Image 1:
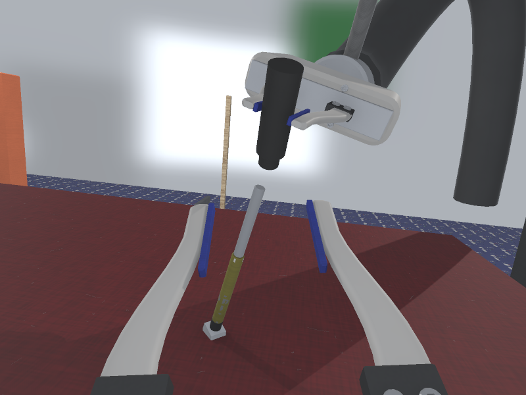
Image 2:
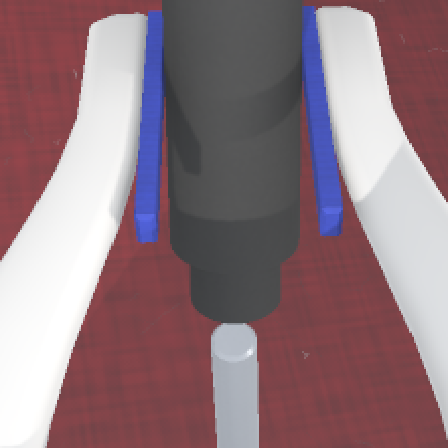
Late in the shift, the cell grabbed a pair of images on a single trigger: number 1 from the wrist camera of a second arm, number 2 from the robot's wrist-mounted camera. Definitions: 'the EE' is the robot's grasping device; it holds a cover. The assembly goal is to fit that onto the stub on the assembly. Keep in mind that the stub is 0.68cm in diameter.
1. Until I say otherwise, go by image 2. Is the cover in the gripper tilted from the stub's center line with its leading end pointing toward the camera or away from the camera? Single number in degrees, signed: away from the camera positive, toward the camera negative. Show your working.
If it were straight, the cover would be seen about 36° from end-on
It's seen about 55° from end-on
Its rear end leans 55 - 36 = 19° away from the camera, so its leading end points toward the camera
Final answer: -19
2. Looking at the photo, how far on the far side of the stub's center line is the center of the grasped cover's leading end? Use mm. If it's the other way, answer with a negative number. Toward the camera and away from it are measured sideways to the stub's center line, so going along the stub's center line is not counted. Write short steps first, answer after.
Image 2: leading end at (235, 296), stub at (233, 338)
Image 1: leading end at (268, 163), stub at (260, 187)
Let g be the gap along the axis, d the offset away from image 2's camera, and s the offset to the right in image 2
s ≈ 0.5 mm
In image 2 it looks 5.3 mm out along the axis: 0.56 g + 0.83 d = 5.3
In image 1 it looks 14.5 mm out along the axis: 0.9 g - 0.43 d + 0.11 s = 14.5
Solving: g = 14.4 mm, d = -3.4 mm
Final answer: -3.4
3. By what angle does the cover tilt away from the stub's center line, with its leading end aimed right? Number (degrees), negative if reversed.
-2
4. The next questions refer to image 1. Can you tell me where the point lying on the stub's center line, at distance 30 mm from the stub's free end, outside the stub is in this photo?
(275, 140)
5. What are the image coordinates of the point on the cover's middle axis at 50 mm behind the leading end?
(282, 83)
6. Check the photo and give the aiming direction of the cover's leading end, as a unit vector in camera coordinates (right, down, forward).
[-0.13, 0.70, 0.71]
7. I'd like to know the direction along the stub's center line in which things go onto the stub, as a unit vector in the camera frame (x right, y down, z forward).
[-0.28, 0.84, 0.47]
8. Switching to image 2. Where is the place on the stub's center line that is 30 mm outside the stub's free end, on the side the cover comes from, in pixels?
(227, 199)
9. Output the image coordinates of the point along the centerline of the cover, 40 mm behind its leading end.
(232, 15)
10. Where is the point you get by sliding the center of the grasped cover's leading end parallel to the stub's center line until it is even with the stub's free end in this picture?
(238, 359)
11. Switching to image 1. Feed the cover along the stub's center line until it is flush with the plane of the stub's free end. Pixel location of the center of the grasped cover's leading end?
(261, 185)
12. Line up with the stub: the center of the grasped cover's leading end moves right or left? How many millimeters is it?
Left, 0.4 mm
